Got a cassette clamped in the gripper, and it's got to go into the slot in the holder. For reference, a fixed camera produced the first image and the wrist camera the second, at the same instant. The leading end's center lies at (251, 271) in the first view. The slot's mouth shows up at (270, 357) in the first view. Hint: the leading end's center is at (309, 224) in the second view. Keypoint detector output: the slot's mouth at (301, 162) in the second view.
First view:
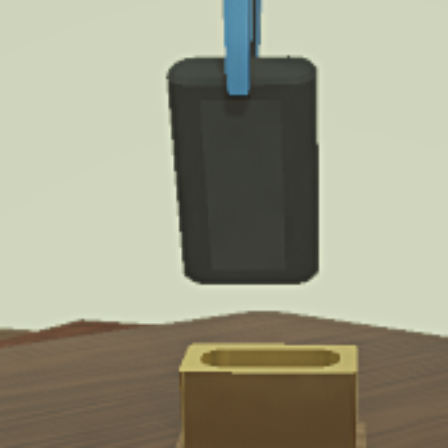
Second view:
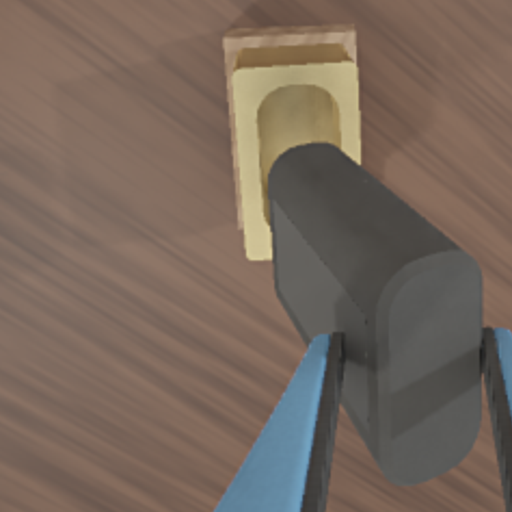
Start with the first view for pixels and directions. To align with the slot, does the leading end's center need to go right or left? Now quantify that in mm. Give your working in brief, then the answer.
Leading end at (251, 271), slot at (270, 357)
Gap along the axis ≈ 24.7 mm
Pushed straight in, it lands at (253, 358)
Its miss has a component of 17.1 px left
Scale that way ≈ 3.45 px/mm
Offset = 17.1 / 3.45 = 5.0 mm
Answer: Right, 5.0 mm

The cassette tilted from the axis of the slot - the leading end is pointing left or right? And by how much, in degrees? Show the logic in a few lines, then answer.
Leading end at (251, 271)
30 mm back along its center line: (246, 168)
If it were straight, that would be at (249, 160)
The difference has a component of 2.7 px left
At about 3.72 px/mm, that's 2.7 / 3.72 = 0.7 mm
Its tail end leans asin(0.7 / 30) = 1° that way, so its leading end points right
Answer: Right, 1°

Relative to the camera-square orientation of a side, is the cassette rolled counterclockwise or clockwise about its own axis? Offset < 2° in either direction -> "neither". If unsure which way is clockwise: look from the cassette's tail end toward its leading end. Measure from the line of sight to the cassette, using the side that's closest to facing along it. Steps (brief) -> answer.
Across its leading end, its midline runs from (189, 272) to (314, 271)
Square to the camera, that would run from (188, 274) to (314, 269)
So it's rolled about 5° clockwise
Answer: Clockwise

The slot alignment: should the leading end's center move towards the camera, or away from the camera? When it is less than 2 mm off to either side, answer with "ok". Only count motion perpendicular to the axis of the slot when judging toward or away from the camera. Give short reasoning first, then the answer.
The first view: leading end at (251, 271), slot at (270, 357)
The second view: leading end at (309, 224), slot at (301, 162)
Let g be the gap along the axis, d the offset away from the first view's camera, and s the offset to the right in the first view
s ≈ -5.0 mm
In the first view it looks 23.9 mm out along the axis: 0.96 g + 0.26 d = 23.9
In the second view it looks -0.3 mm across the axis (right is positive): -1.0 d + 0.02 s = -0.3
Solving: g = 24.8 mm, d = 0.2 mm
Answer: ok

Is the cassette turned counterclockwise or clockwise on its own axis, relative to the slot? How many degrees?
0°

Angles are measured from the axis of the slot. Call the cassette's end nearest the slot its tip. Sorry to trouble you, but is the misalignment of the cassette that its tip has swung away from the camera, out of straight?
Yes

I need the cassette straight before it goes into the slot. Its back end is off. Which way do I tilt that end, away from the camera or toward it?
Away from the camera.

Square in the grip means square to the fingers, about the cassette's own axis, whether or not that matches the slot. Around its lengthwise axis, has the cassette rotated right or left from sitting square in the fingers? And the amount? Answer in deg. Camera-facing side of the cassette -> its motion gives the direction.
0°
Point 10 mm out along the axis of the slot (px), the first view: (270, 323)
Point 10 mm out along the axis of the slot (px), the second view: (303, 177)
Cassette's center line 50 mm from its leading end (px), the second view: (416, 352)
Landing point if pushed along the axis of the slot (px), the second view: (303, 181)

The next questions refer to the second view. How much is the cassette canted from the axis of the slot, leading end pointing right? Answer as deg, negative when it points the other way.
-15

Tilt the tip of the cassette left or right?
Right
